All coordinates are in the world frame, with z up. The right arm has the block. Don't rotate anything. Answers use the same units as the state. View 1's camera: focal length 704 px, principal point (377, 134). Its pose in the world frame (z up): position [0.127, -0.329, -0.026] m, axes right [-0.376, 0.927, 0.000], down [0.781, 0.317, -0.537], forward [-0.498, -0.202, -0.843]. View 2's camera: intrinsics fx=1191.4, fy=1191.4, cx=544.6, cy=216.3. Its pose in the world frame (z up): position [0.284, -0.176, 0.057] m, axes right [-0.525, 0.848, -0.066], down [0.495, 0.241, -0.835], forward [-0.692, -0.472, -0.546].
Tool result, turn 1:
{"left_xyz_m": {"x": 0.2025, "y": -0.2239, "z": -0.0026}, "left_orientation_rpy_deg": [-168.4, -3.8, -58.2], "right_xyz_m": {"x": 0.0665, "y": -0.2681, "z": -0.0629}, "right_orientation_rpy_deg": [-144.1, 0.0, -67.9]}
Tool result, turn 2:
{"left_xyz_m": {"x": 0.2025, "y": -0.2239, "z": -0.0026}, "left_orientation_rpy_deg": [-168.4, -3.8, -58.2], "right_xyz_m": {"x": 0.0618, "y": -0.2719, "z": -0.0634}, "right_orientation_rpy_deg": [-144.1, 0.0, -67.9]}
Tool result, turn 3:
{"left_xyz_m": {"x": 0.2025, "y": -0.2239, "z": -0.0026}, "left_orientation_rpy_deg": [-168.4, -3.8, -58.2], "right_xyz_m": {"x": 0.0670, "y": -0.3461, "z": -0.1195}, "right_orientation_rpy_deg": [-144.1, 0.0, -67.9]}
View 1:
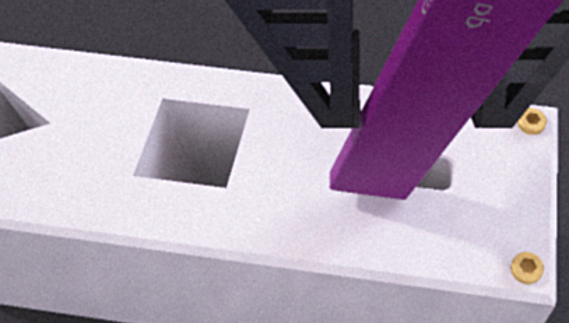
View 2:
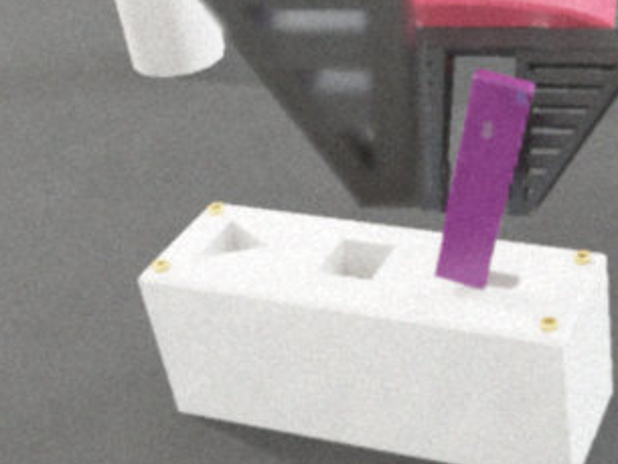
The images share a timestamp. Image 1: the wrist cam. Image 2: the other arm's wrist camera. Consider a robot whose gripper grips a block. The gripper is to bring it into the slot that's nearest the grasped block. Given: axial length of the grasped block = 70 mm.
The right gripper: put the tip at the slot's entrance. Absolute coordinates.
{"x": 0.0594, "y": -0.3409, "z": -0.1216}

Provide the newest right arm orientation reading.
[-144.1, 0.0, -67.9]

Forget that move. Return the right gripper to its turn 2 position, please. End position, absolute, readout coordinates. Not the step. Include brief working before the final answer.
Now at {"x": 0.0670, "y": -0.3461, "z": -0.1195}
Move by {"x": -0.0052, "y": 0.0742, "z": 0.0561}
x: 0.0670 - 0.0052 = 0.0618
y: -0.3461 + 0.0742 = -0.2719
z: -0.1195 + 0.0561 = -0.0634
=> {"x": 0.0618, "y": -0.2719, "z": -0.0634}
